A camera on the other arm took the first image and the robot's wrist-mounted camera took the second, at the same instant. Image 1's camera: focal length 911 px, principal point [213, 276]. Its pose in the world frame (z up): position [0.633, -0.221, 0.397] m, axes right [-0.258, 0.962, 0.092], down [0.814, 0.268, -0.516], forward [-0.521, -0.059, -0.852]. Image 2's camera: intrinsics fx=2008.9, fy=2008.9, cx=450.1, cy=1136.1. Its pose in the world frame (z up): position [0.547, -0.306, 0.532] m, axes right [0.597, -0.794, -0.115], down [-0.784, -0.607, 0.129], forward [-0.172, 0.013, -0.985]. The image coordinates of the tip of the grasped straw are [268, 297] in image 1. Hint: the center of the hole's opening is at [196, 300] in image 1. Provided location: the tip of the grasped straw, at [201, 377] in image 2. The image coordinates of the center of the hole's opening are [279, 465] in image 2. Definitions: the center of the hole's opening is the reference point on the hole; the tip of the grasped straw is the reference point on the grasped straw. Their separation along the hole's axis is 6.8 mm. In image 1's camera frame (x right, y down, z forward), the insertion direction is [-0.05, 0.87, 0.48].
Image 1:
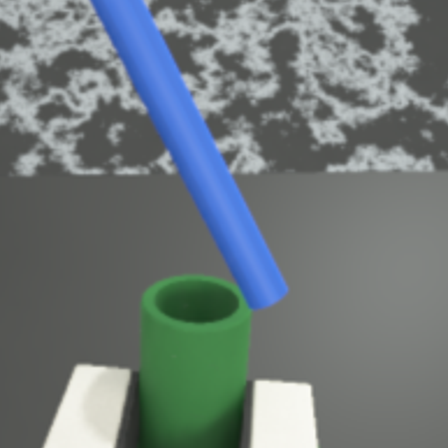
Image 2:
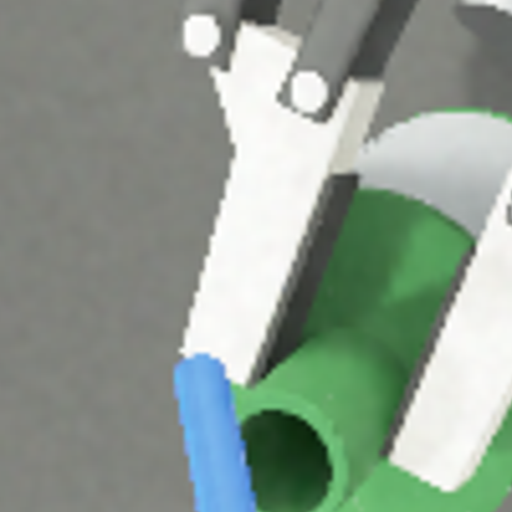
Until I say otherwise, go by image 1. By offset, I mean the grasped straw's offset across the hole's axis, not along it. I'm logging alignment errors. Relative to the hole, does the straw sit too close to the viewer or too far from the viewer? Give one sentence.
It sits too close to the viewer.
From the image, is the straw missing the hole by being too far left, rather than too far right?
No
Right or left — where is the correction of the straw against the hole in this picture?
Left
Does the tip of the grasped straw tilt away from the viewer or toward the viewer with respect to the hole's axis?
Toward
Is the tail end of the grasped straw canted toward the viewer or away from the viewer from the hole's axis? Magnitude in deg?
Away, 8 degrees
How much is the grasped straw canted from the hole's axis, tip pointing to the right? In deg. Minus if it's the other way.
30
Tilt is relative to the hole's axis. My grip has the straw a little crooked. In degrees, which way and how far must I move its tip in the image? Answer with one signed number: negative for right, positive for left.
30°
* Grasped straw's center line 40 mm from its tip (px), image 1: [148, 63]
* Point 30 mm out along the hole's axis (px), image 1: [205, 131]
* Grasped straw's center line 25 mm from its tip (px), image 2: [224, 498]
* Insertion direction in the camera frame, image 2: [0.26, -0.58, 0.77]
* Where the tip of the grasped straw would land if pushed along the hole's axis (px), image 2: [220, 362]
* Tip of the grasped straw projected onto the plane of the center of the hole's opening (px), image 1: [264, 334]
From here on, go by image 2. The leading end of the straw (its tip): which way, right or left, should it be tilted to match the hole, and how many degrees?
Right, 25°
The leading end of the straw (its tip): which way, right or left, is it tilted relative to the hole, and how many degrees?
Left, 25°
